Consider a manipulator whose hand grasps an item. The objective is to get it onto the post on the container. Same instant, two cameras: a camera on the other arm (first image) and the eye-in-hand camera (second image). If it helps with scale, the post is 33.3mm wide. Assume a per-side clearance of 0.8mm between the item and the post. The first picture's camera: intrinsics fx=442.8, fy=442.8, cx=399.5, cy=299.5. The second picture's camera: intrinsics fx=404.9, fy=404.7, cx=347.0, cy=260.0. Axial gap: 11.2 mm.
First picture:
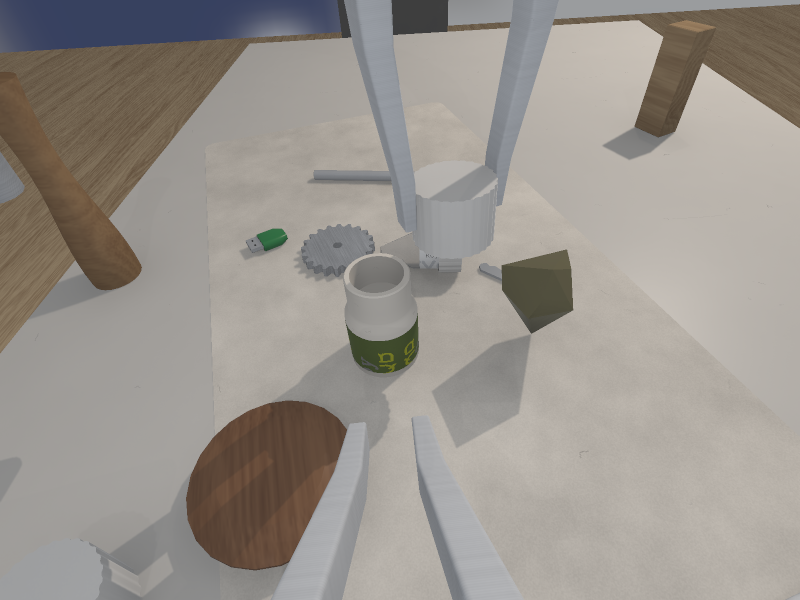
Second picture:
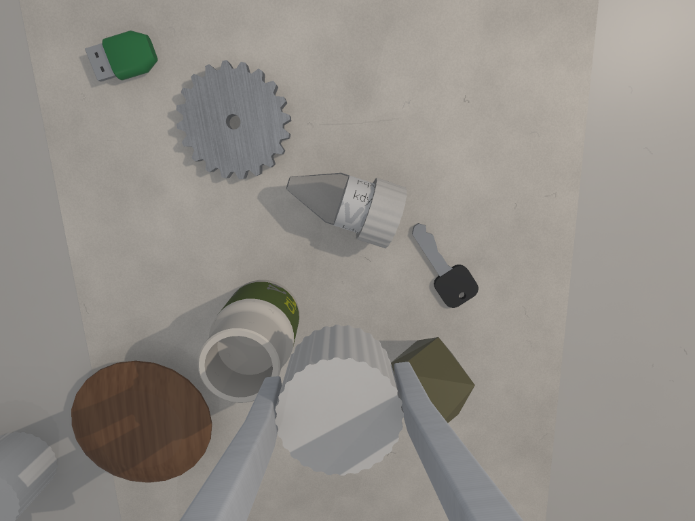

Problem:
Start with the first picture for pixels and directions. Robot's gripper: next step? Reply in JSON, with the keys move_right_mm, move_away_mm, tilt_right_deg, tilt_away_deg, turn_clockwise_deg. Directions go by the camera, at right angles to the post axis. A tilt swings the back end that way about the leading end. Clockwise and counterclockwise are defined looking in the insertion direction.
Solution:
{"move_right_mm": -38.3, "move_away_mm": -13.9, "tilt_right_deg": 2, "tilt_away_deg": -3, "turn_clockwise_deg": 0}
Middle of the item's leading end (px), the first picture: (452, 234)
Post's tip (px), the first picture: (376, 273)
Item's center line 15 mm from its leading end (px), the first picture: (452, 208)
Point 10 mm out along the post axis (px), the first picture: (374, 257)
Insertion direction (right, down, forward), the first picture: [0.05, 0.71, 0.70]
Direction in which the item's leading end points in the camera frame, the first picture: [0.08, 0.74, 0.67]
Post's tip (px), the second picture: (238, 367)
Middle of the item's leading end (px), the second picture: (339, 374)
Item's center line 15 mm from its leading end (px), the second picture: (339, 394)
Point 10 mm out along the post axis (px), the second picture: (232, 380)
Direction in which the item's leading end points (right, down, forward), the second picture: [-0.02, -0.18, 0.98]
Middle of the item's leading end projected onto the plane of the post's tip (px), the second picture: (339, 360)
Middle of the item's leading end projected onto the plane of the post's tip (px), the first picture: (452, 252)
